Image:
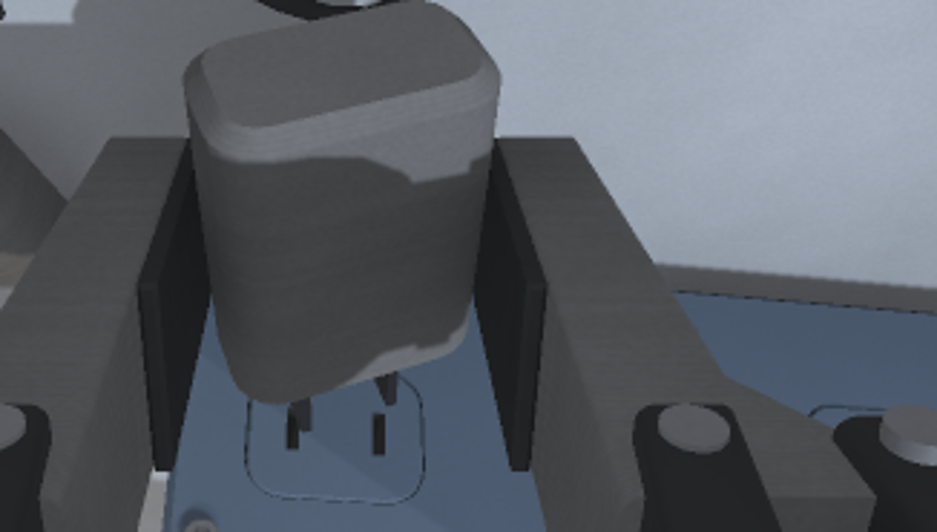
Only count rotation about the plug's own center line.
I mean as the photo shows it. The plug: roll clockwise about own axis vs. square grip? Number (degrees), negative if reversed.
-20

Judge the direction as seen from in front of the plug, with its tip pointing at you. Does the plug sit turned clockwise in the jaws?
yes
